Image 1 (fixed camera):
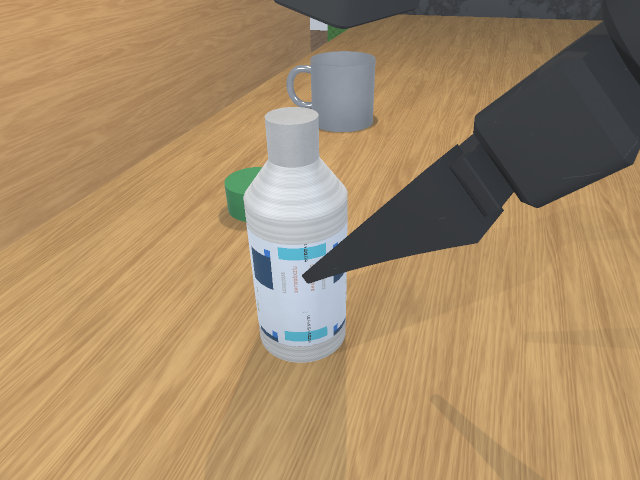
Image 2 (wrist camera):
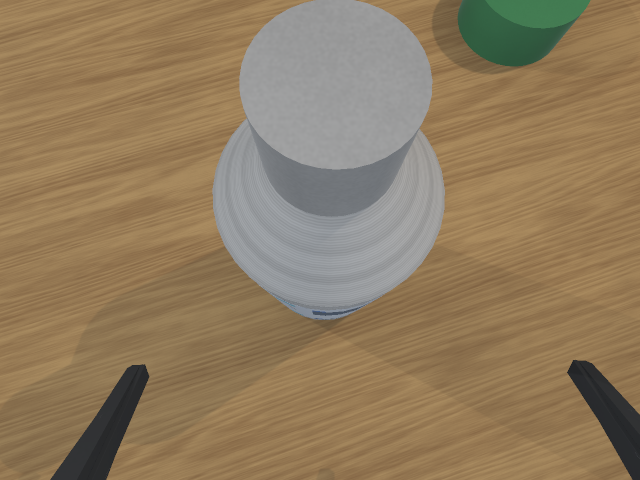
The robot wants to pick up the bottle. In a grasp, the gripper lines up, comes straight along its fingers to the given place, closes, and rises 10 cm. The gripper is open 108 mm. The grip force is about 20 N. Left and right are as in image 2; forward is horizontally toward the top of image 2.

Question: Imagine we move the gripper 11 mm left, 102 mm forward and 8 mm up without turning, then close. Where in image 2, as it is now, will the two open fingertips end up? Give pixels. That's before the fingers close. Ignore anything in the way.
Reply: (130, 7) and (499, 5)

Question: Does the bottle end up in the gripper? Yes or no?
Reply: Yes

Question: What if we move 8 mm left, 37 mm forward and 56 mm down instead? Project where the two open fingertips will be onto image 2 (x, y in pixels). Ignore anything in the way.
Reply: (193, 263) and (454, 261)

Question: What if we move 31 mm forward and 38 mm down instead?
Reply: (199, 272) and (494, 269)

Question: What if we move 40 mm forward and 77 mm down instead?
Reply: (225, 265) and (456, 263)
